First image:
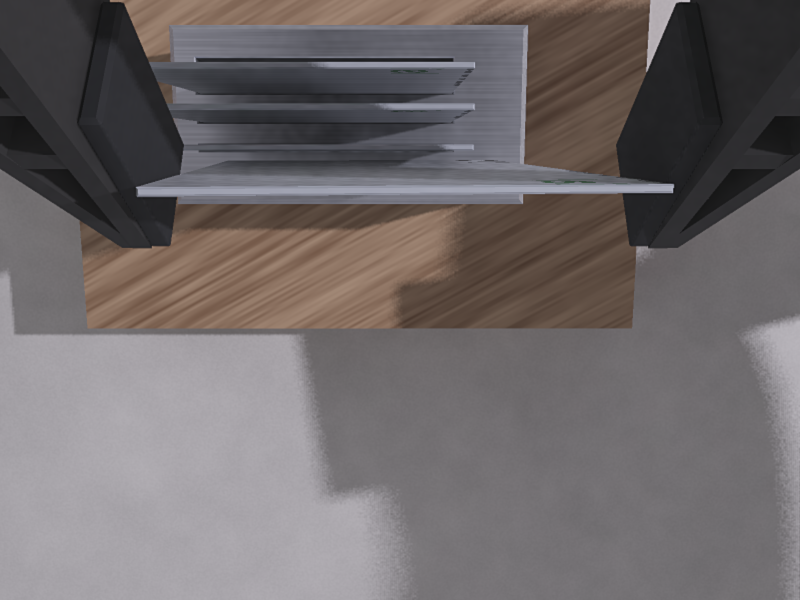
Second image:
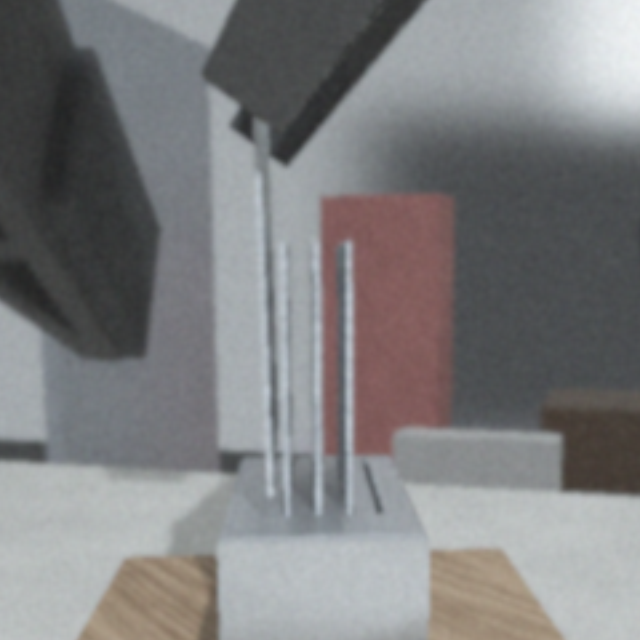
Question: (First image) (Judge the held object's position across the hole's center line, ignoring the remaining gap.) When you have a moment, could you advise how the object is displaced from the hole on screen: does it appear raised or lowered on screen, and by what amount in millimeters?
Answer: Lowered, 20.9 mm
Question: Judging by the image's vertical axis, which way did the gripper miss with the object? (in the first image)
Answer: Down
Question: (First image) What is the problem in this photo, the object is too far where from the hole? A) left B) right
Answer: B
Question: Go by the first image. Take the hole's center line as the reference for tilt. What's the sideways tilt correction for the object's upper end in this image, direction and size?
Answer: Left, 6°
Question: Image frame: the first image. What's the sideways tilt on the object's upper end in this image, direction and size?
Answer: Right, 6°
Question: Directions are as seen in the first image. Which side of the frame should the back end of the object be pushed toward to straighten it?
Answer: Left
